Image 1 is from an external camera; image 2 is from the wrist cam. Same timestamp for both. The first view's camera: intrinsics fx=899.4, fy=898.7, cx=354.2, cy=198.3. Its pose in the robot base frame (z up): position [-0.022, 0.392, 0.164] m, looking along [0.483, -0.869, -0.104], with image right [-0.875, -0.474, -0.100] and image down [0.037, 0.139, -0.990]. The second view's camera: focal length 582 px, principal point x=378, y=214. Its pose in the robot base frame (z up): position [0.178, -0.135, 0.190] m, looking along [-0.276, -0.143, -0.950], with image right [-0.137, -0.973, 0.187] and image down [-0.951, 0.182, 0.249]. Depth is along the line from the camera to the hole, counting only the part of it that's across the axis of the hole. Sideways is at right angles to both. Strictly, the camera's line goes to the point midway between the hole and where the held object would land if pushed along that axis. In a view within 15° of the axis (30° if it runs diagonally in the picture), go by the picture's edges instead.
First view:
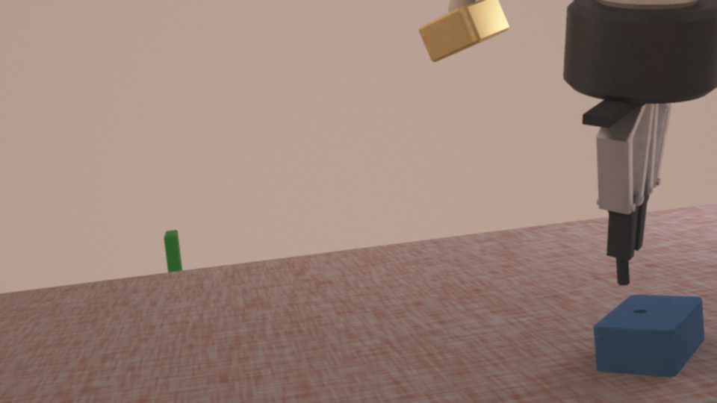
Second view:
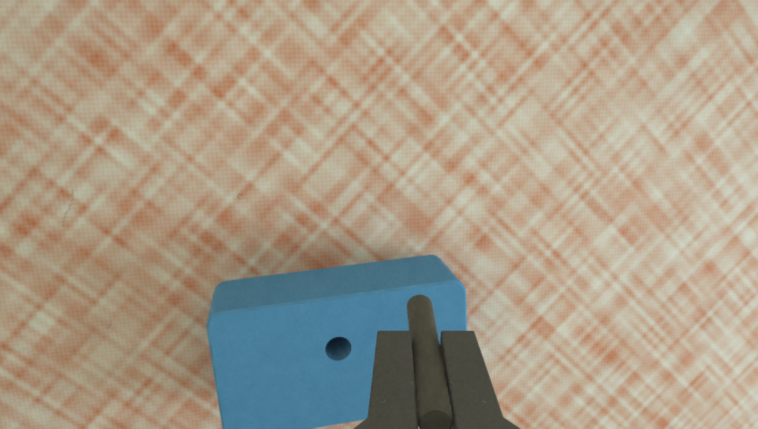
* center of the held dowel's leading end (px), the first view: x=623, y=283
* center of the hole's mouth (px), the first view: x=640, y=311
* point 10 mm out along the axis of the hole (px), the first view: x=639, y=294
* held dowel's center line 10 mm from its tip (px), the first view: x=622, y=268
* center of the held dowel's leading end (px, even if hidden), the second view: x=419, y=305
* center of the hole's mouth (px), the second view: x=338, y=348
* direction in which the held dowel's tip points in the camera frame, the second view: [0.00, -0.33, 0.94]
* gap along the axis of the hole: 11 mm
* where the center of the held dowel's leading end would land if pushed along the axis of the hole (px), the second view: x=410, y=290
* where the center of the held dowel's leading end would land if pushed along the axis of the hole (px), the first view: x=624, y=300
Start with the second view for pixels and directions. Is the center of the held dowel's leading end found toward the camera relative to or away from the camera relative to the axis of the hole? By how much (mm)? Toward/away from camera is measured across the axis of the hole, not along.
8 mm toward
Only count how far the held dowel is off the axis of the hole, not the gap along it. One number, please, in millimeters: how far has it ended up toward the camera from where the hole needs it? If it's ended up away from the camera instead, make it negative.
+8 mm
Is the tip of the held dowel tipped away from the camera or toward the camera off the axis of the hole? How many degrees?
0 deg
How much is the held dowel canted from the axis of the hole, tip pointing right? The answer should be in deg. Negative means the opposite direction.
+12
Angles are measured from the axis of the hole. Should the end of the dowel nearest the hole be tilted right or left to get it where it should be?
left
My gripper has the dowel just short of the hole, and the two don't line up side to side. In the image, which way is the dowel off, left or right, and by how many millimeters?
Right, 27 mm
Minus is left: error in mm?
27 mm
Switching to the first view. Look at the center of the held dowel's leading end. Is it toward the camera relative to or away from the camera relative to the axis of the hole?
away
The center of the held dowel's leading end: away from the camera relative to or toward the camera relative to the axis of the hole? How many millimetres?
27 mm away
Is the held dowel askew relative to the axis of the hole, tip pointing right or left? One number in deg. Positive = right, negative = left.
-1
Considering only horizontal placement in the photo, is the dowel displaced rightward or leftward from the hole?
It's displaced leftward.
